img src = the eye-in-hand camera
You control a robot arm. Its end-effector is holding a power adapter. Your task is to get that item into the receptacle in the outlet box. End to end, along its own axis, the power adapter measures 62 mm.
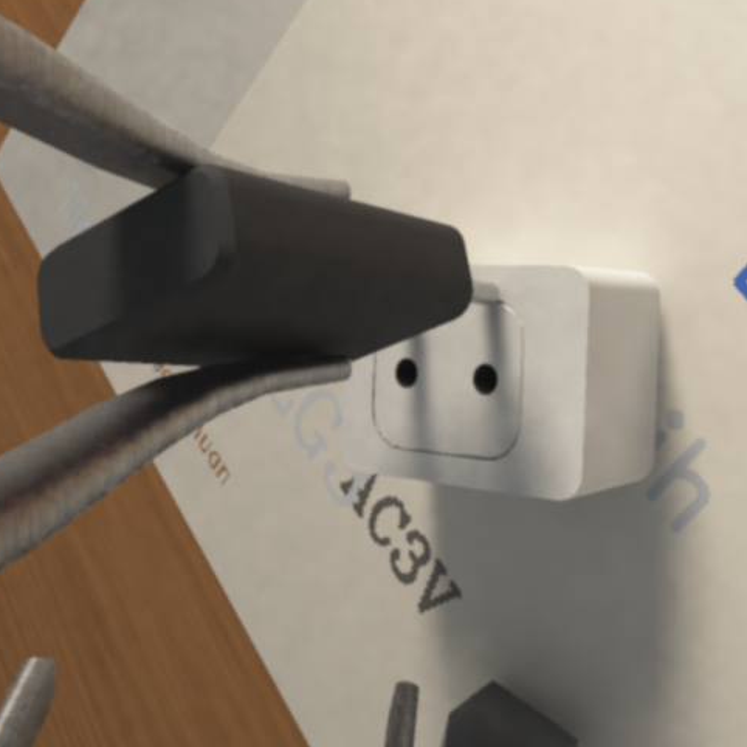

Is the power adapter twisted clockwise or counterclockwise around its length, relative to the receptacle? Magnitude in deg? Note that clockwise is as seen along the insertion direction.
Counterclockwise, 20 degrees
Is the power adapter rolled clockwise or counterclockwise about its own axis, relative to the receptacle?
Counterclockwise
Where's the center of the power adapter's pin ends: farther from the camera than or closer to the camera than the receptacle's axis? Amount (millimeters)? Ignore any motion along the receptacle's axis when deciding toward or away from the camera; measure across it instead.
Closer, 2.2 mm
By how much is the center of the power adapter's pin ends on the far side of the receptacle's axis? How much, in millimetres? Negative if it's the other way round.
-2.2
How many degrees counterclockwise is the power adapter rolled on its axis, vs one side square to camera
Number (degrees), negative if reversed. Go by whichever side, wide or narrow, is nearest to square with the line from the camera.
+25
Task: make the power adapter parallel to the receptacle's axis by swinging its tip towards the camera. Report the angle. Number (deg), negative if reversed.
+1
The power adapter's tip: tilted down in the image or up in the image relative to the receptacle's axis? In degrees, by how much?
Down, 5 degrees
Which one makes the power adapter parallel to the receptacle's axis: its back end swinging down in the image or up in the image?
Down
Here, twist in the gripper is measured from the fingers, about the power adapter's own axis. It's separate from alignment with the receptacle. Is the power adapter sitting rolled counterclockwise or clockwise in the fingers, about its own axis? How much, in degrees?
Counterclockwise, 20 degrees
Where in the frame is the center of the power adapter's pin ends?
(451, 311)
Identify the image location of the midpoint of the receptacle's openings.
(444, 376)
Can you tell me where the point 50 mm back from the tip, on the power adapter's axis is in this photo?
(208, 275)
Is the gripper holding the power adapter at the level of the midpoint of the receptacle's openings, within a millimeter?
Yes
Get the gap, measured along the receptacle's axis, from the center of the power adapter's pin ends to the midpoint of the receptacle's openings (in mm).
0.6 mm
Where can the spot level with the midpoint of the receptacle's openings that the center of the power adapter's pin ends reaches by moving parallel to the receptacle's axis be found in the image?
(453, 311)
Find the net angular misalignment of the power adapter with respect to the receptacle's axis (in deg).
5 degrees
